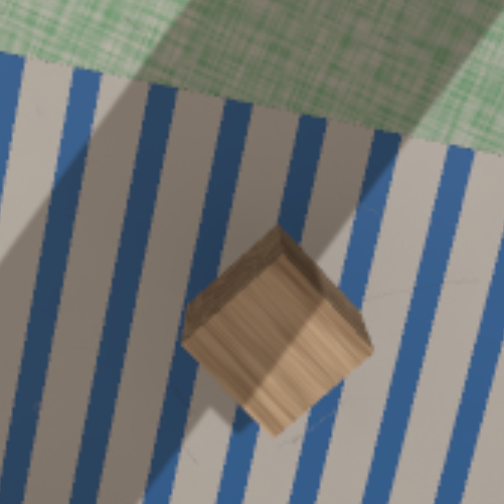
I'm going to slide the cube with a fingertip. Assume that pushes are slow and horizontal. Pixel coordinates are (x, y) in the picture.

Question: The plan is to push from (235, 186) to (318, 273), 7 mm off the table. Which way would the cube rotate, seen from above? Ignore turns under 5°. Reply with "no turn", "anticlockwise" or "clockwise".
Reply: clockwise
